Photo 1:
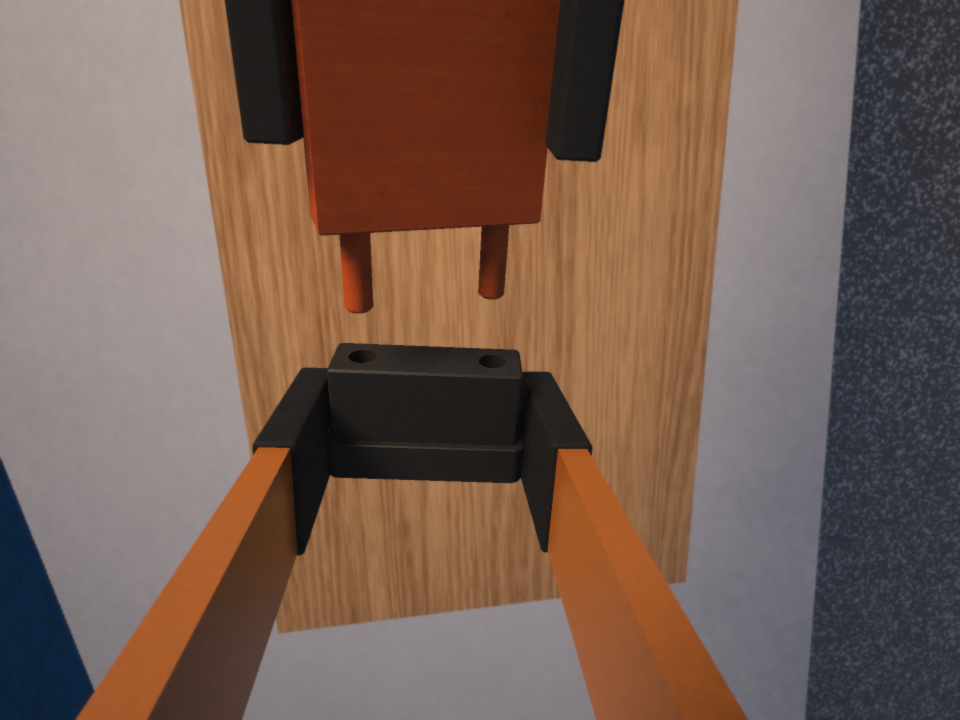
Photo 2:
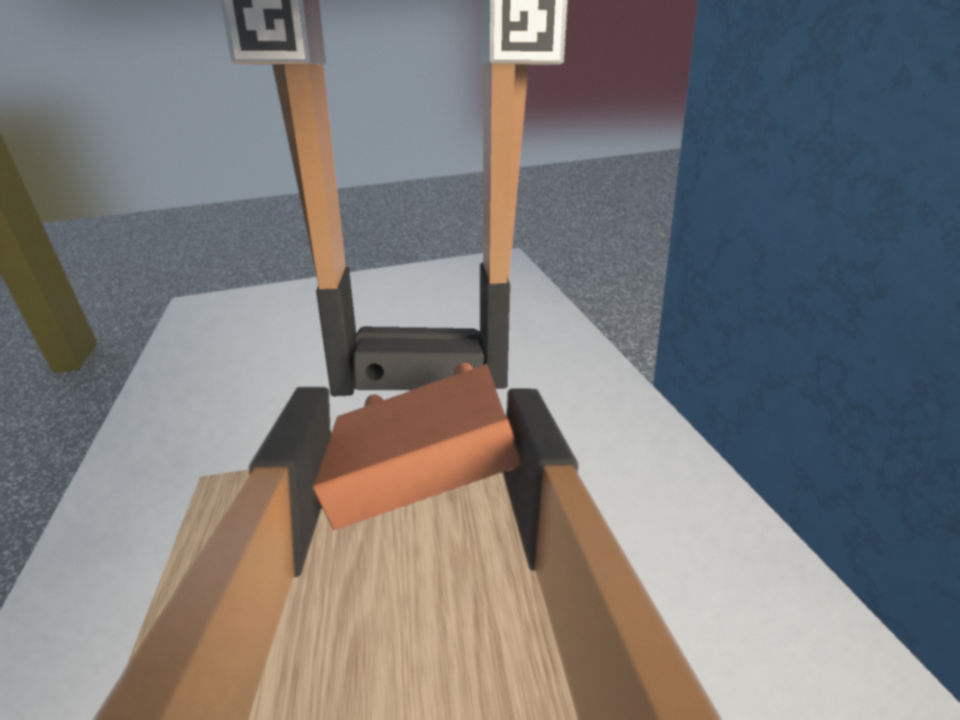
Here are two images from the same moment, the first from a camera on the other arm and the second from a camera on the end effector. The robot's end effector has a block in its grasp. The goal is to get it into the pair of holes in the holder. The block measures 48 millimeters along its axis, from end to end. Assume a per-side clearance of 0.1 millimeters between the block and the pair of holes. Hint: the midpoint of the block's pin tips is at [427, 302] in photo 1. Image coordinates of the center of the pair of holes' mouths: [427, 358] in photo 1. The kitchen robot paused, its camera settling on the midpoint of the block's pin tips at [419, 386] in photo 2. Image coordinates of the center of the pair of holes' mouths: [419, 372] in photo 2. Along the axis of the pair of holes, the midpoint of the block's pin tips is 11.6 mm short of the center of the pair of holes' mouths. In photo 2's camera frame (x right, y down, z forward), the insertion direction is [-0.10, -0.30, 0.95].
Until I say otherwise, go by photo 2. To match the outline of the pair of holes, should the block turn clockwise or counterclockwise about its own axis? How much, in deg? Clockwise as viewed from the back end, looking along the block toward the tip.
clockwise, 21 degrees
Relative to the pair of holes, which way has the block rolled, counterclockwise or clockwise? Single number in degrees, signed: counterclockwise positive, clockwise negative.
21
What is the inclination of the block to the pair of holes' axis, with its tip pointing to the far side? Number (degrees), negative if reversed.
0
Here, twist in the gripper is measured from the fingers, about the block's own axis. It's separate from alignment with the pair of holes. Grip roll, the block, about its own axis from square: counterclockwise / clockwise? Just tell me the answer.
counterclockwise
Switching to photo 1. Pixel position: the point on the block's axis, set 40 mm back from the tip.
[429, 48]
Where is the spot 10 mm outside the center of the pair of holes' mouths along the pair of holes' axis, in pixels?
[427, 310]
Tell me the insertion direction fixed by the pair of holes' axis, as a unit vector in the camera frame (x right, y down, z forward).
[-0.05, 0.88, 0.48]
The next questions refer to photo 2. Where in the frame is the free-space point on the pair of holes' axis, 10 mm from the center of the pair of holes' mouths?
[419, 384]
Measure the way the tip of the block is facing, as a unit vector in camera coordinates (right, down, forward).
[-0.10, -0.30, 0.95]
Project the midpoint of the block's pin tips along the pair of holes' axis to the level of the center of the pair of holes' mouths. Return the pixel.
[419, 372]
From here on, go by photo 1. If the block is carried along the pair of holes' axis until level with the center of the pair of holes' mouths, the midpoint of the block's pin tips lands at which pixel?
[427, 358]
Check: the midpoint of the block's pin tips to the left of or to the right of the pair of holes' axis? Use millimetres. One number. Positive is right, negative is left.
0.0
